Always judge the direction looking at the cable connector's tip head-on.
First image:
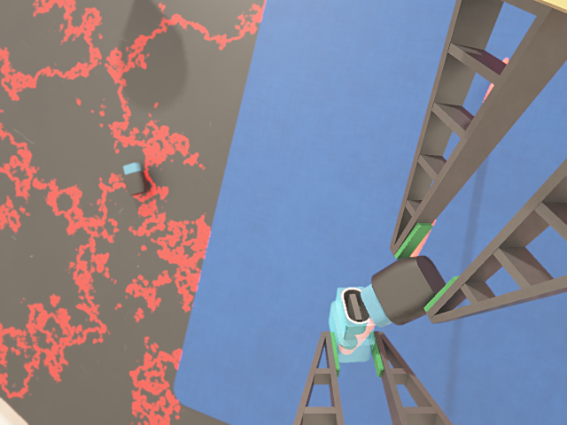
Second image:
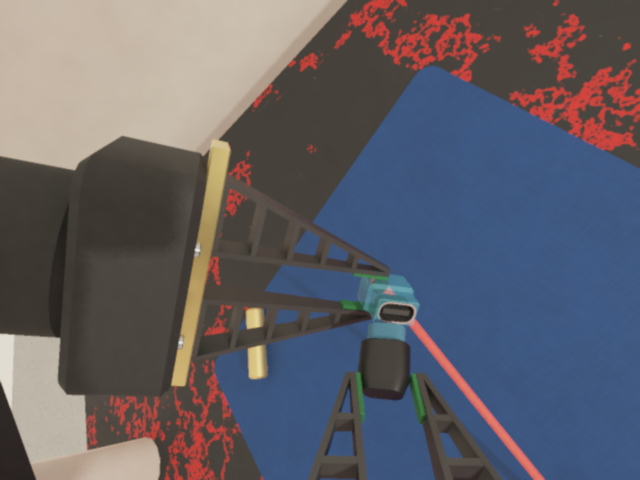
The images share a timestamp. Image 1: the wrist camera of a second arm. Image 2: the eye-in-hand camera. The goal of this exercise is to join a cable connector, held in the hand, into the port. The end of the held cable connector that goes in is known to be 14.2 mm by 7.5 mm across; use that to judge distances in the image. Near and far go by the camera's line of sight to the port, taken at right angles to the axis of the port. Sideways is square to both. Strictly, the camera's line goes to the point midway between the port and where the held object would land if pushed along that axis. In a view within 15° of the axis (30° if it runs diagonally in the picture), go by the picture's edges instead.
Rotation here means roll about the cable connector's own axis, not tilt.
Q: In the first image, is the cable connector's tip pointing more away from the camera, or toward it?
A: Away

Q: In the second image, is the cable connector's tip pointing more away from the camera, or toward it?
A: Away

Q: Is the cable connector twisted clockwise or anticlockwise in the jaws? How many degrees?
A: Clockwise, 15 deg
